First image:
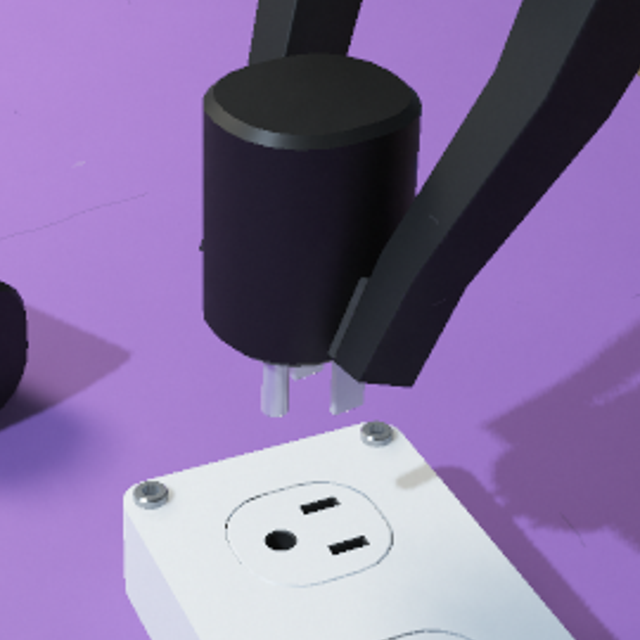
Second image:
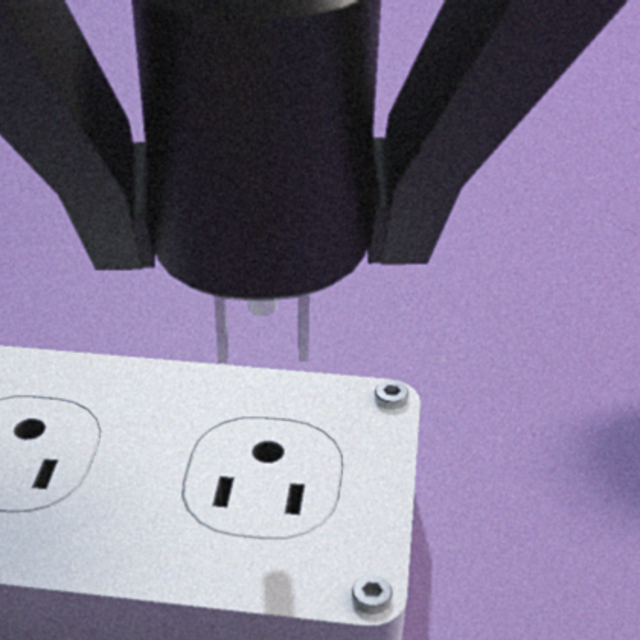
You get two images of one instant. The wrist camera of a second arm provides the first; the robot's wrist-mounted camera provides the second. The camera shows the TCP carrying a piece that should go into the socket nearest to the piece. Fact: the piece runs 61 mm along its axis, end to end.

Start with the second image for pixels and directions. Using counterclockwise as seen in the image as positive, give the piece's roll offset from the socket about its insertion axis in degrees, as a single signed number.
9
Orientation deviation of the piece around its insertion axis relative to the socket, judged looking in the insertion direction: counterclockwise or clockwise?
counterclockwise
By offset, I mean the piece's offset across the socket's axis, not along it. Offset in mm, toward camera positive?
-2.2 mm
